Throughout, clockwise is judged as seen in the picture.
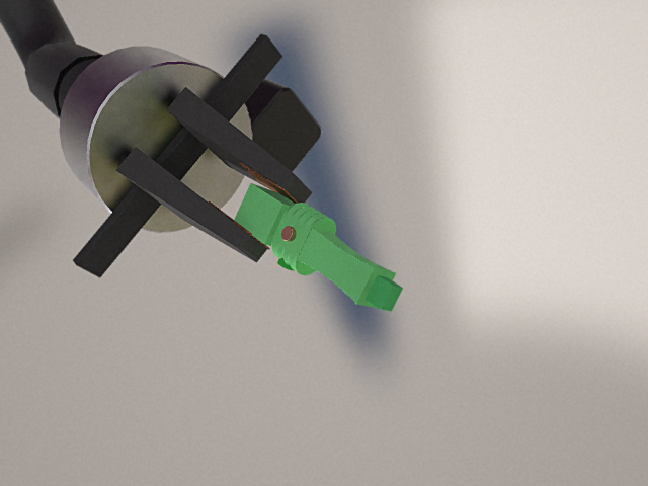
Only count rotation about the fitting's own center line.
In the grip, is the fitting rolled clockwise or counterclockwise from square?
counterclockwise
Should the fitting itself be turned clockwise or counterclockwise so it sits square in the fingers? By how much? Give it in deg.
18° clockwise
